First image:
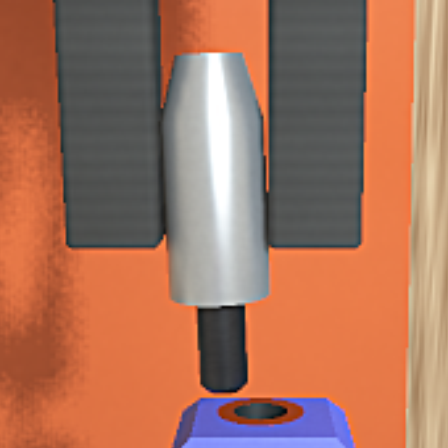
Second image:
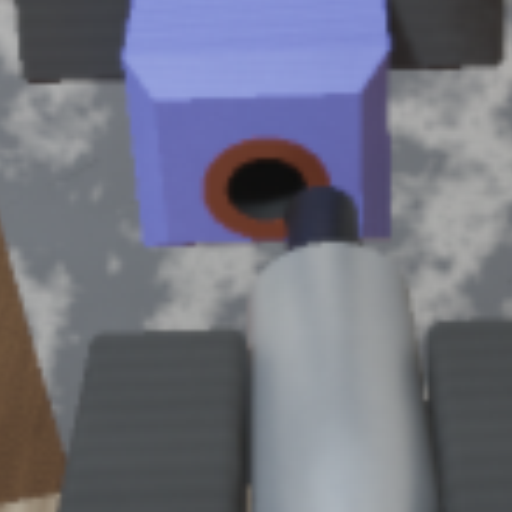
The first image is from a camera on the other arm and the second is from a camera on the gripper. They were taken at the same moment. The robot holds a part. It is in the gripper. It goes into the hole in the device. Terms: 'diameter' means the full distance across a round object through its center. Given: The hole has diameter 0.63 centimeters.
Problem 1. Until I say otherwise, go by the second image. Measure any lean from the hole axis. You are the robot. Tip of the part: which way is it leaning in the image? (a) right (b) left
b
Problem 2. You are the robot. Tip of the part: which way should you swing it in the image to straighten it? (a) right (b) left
a
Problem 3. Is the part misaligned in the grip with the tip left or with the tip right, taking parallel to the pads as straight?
Left
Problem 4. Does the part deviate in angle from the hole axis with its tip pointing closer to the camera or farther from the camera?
Farther
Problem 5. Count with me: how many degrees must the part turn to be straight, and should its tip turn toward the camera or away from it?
3 degrees, toward the camera.
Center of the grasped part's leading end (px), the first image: (224, 388)
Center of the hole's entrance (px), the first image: (260, 411)
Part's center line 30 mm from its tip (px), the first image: (212, 123)
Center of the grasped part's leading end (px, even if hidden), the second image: (320, 208)
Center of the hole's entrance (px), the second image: (266, 189)
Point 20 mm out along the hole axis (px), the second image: (262, 389)
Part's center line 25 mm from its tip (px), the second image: (342, 467)
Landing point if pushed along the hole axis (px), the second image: (320, 185)
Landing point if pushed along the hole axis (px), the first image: (224, 411)
